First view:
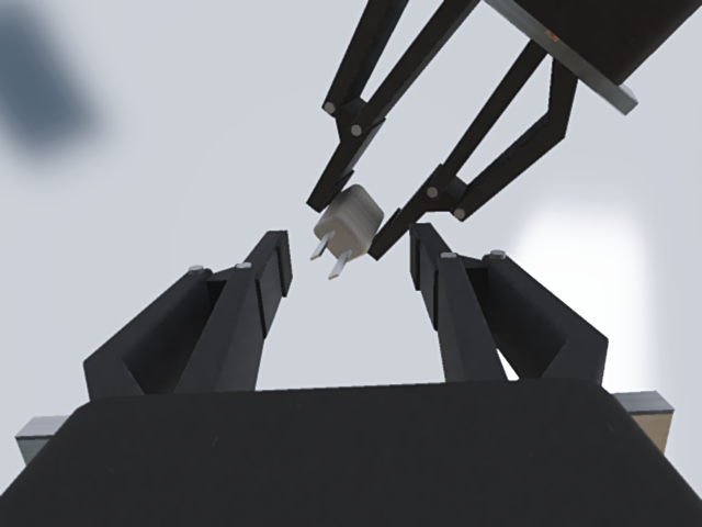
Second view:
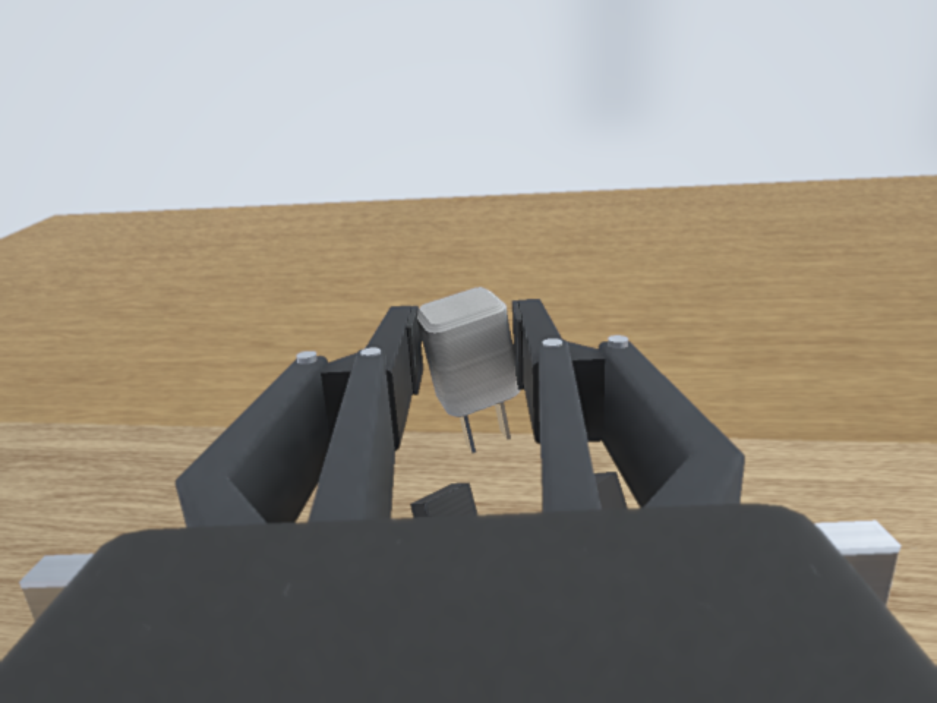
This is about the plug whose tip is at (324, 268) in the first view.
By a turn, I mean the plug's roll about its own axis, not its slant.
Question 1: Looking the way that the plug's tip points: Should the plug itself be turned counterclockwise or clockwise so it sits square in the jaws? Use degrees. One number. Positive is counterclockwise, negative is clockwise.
-19.9
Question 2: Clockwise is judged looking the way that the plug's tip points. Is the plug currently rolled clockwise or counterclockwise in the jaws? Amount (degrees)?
Counterclockwise, 19.9°
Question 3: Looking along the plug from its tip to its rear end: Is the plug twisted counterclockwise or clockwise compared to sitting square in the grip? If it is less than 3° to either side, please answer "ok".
Clockwise
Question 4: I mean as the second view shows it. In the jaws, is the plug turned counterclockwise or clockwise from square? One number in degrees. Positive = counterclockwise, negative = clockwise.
19.9
